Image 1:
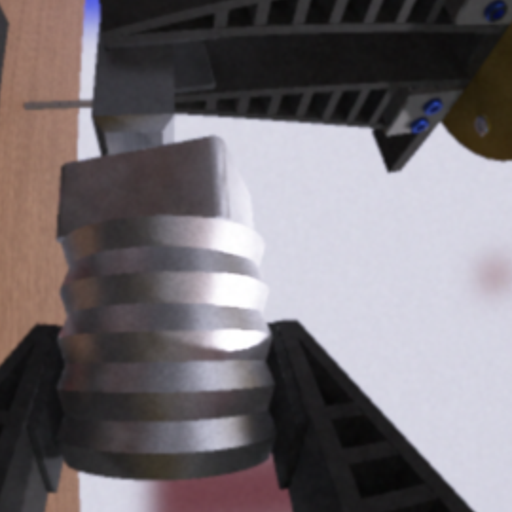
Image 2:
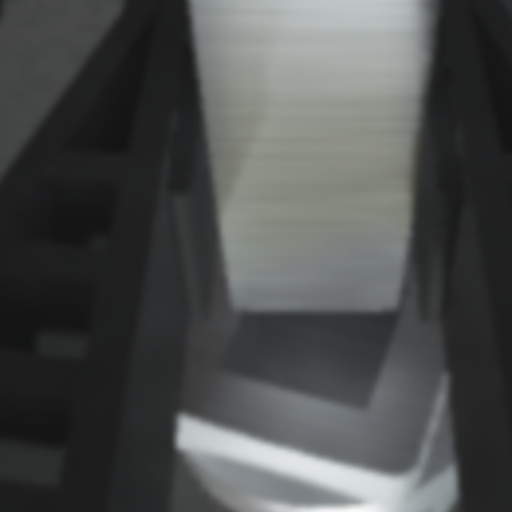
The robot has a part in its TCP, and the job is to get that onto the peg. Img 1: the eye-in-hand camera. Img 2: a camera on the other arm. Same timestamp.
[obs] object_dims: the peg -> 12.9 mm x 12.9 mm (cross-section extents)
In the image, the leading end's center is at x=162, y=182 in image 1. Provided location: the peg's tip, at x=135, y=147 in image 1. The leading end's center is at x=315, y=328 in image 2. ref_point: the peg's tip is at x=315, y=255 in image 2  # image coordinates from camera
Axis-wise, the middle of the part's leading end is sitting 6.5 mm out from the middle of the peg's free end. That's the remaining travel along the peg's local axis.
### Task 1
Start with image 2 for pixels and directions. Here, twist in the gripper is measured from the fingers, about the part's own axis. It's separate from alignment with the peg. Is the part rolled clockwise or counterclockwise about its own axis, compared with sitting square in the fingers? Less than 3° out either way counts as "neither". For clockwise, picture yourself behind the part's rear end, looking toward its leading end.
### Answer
counterclockwise
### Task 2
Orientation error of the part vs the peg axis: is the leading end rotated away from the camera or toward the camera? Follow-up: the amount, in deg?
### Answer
0°
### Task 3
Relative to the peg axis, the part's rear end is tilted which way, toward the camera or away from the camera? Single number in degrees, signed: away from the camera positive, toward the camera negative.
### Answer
0
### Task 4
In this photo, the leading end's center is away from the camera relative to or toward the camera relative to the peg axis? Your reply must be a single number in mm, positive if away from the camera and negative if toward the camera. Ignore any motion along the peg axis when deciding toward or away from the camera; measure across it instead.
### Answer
-4.4
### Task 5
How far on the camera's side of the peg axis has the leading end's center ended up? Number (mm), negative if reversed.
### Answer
4.4
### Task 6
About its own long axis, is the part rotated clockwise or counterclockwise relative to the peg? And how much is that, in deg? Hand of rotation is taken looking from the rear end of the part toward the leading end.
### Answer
18° counterclockwise
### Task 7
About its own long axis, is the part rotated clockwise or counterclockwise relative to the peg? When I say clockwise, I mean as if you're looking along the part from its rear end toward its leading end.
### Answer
counterclockwise
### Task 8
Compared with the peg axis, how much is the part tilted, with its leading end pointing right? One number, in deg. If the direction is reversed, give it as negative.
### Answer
-2
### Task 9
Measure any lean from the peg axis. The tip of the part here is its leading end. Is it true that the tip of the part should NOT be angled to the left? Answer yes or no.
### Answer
yes
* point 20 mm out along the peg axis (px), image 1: x=133, y=266
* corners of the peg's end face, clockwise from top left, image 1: x=104, y=133, x=162, y=131, x=163, y=160, x=110, y=161
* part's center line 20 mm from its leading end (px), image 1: x=165, y=311
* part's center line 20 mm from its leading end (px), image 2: x=323, y=401
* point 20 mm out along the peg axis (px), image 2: x=315, y=341
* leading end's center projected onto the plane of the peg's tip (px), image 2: x=315, y=299
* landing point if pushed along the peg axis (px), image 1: x=162, y=147
